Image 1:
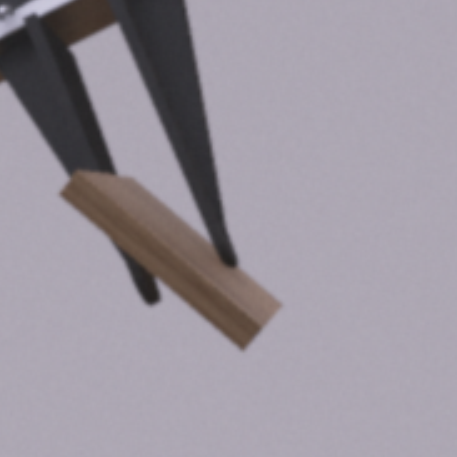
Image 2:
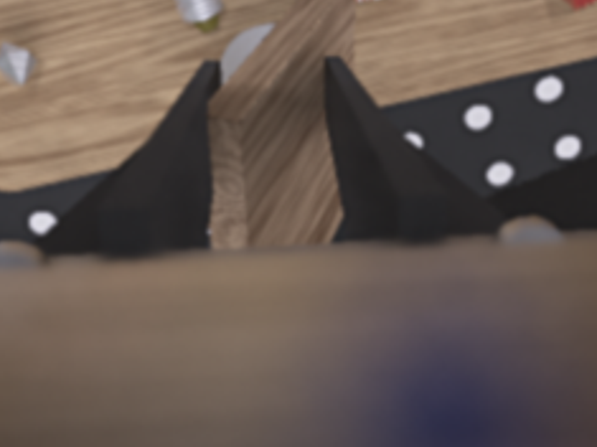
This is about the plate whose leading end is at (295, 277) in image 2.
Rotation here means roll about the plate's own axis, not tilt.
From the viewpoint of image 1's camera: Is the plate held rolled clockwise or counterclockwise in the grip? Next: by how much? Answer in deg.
25 deg counterclockwise

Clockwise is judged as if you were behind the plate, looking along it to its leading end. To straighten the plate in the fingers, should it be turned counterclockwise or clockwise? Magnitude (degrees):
25 deg counterclockwise

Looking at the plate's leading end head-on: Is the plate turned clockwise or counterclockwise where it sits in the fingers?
Counterclockwise

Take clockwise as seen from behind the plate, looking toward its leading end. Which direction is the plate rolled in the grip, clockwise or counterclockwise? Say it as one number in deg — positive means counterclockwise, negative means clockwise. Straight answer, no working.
-25
